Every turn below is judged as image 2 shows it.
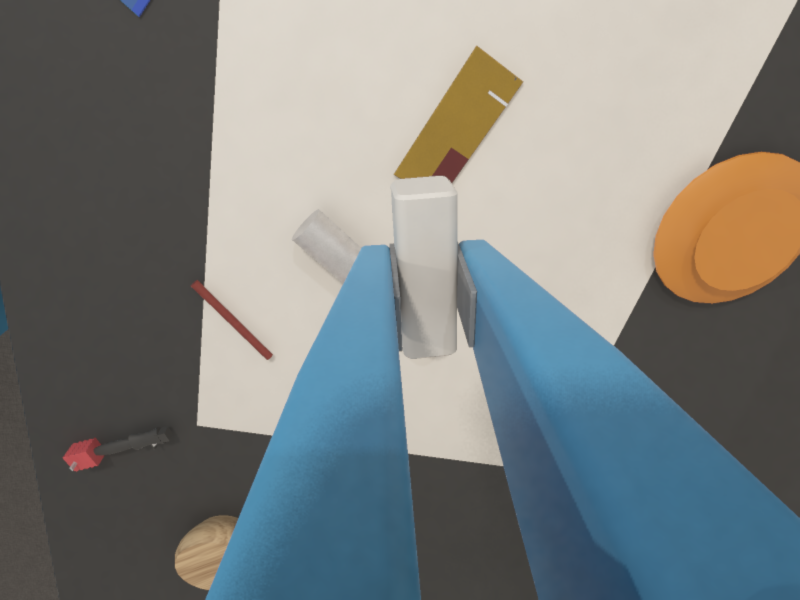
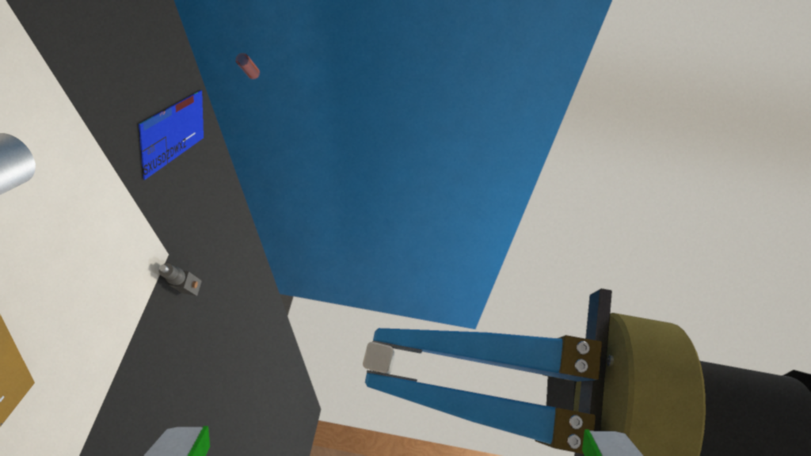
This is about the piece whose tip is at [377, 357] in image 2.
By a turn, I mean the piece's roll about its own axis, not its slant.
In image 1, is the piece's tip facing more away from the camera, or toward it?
away
